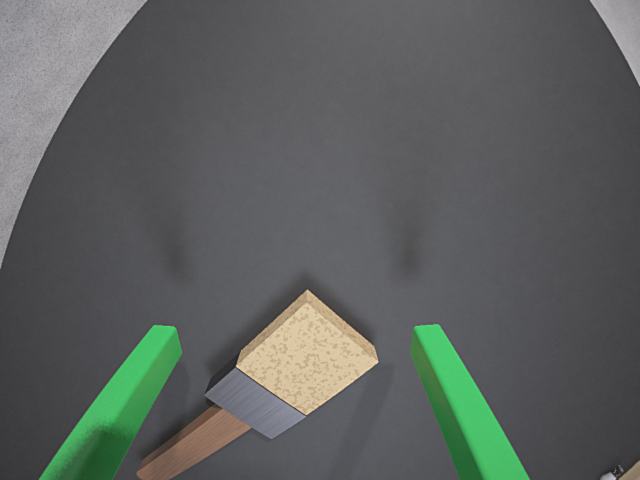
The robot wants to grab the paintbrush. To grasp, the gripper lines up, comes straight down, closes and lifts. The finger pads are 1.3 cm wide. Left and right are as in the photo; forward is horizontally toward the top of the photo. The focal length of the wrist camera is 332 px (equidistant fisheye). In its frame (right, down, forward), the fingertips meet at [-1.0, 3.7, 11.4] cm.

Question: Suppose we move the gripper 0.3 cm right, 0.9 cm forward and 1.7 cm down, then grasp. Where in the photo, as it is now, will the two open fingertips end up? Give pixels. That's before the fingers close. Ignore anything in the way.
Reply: [197, 300] and [410, 298]

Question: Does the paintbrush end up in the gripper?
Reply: No
